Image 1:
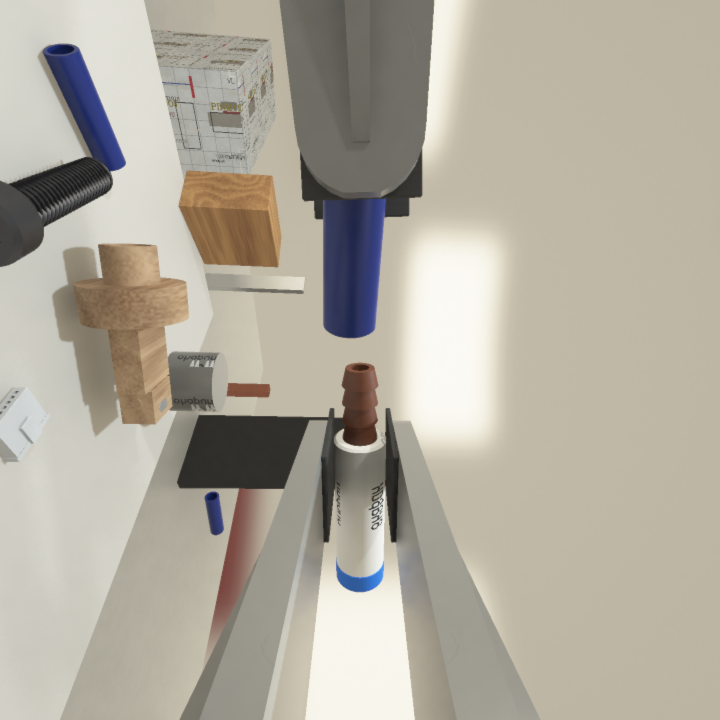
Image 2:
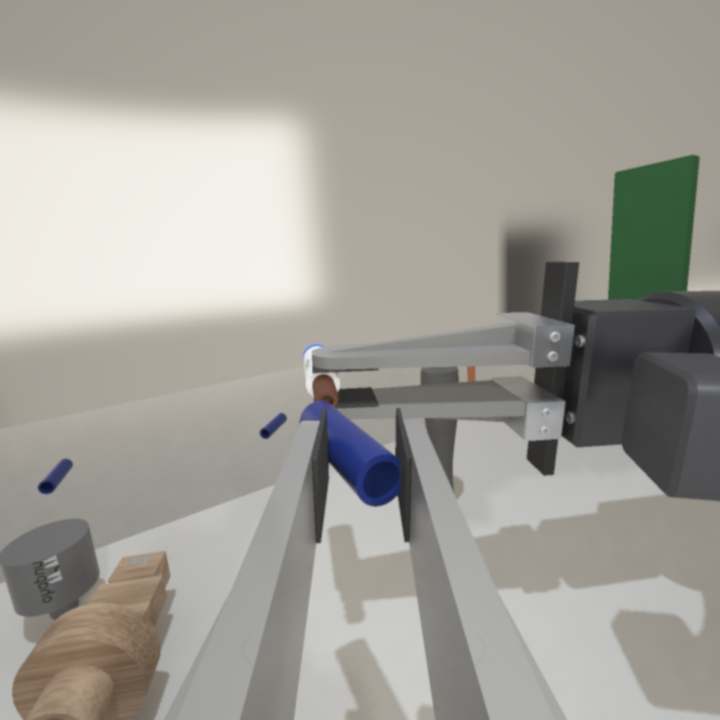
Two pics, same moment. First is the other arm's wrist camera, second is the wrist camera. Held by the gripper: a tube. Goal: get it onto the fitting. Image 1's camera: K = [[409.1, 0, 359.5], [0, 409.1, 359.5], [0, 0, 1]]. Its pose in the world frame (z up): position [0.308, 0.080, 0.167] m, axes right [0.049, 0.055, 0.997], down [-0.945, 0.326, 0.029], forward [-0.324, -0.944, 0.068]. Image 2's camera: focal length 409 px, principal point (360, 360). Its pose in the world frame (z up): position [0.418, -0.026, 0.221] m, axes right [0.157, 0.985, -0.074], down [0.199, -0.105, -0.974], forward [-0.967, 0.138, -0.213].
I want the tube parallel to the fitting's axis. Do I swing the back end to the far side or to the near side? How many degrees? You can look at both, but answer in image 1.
15° to the far side
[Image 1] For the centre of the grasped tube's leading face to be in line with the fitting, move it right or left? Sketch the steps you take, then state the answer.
Leading end at (349, 325), fitting at (360, 367)
Gap along the axis ≈ 10.1 mm
Pushed straight on, it lands at (349, 362)
Its miss has a component of 10.2 px left
Scale that way ≈ 3.82 px/mm
Offset = 10.2 / 3.82 = 2.7 mm
Answer: right
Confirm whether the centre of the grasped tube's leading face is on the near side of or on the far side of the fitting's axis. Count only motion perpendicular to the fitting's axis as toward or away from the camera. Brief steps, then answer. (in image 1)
Image 1: leading end at (349, 325), fitting at (360, 367)
Image 2: leading end at (318, 419), fitting at (327, 401)
Let g be the gap along the axis, d the offset away from image 1's camera, and s the offset to the right in image 1
s ≈ -2.7 mm
In image 1 it looks 10.9 mm out along the axis: 0.94 g + 0.34 d = 10.9
In image 2 it looks -4.6 mm across the axis (right is positive): -0.98 d + 0.18 s = -4.6
Solving: g = 10.1 mm, d = 4.2 mm
Answer: far side
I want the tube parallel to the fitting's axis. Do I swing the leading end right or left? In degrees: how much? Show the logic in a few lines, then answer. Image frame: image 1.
Leading end at (349, 325)
30 mm back along its center line: (354, 205)
If it were straight, that would be at (348, 201)
The difference has a component of 6.1 px right
At about 4.42 px/mm, that's 6.1 / 4.42 = 1.4 mm
Its back end leans asin(1.4 / 30) = 3° that way, so its leading end points left
Answer: 3° right
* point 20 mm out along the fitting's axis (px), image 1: (360, 289)
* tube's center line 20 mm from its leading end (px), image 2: (339, 439)
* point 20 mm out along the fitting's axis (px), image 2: (332, 422)
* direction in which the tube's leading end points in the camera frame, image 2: [-0.41, -0.18, 0.90]
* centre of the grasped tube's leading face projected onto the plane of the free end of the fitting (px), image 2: (316, 409)
